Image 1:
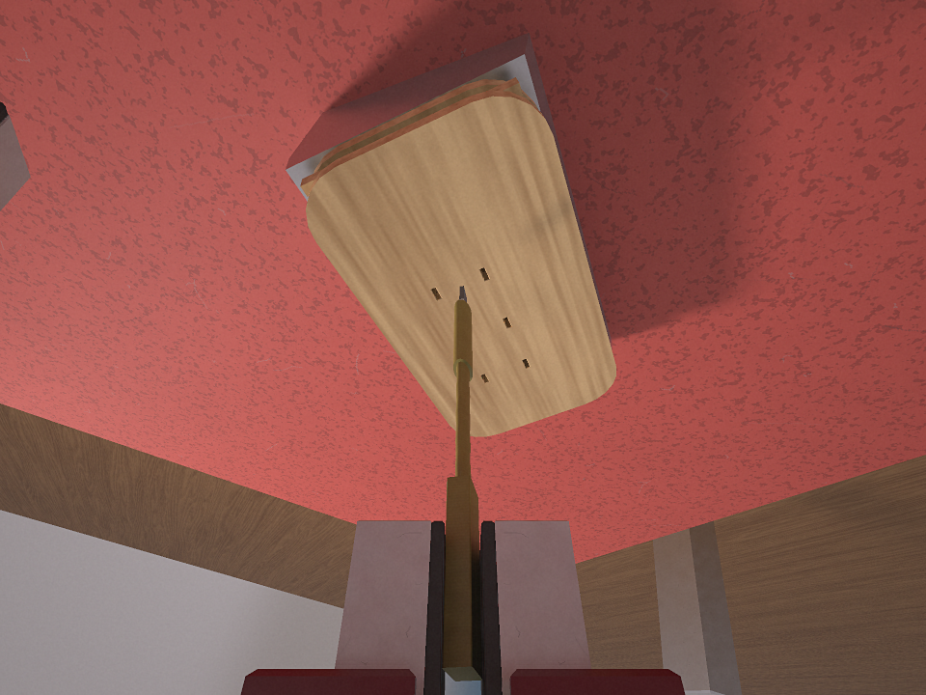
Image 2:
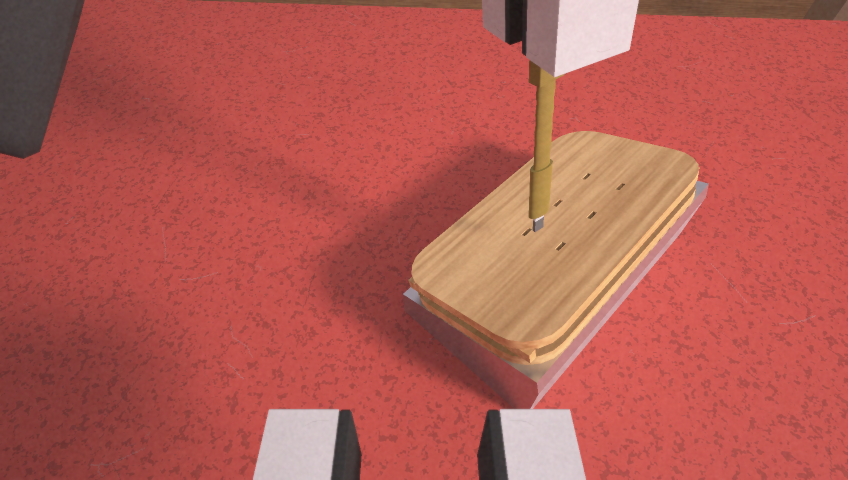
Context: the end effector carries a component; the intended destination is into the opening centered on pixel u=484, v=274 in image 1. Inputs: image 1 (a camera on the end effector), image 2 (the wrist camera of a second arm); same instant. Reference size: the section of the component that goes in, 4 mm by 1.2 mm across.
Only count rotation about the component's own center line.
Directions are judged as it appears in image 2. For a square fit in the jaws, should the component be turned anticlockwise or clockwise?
clockwise
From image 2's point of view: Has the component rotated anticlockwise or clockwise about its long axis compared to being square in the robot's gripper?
anticlockwise
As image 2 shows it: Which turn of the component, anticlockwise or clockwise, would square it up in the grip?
clockwise
